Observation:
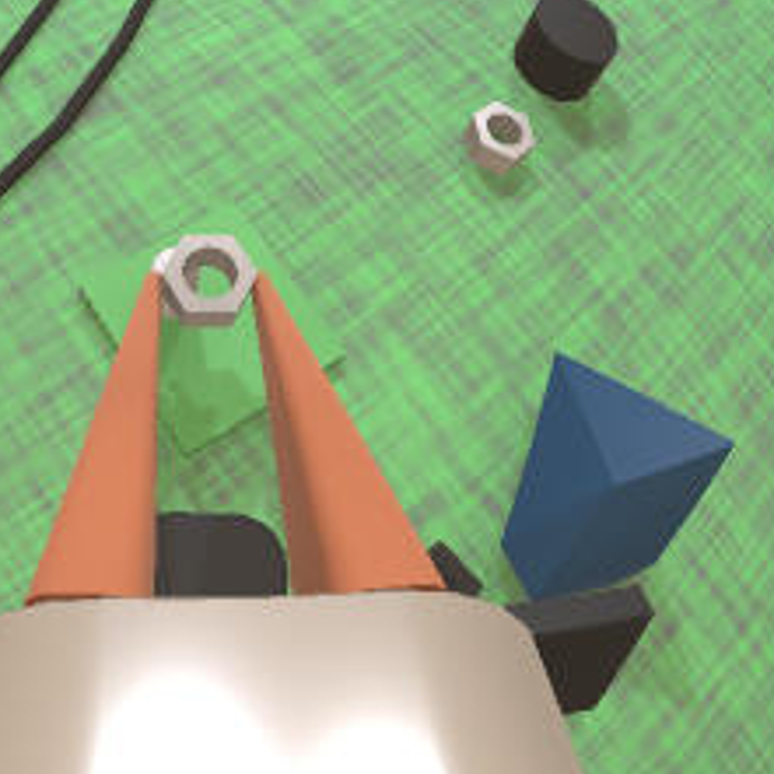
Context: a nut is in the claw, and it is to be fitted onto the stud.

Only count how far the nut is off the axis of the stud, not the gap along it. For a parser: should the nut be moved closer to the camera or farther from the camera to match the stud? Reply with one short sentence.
It should be moved farther from the camera.
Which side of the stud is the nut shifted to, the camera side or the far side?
The camera side, 6 mm.
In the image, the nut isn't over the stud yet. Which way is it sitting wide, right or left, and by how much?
Right, 8 mm
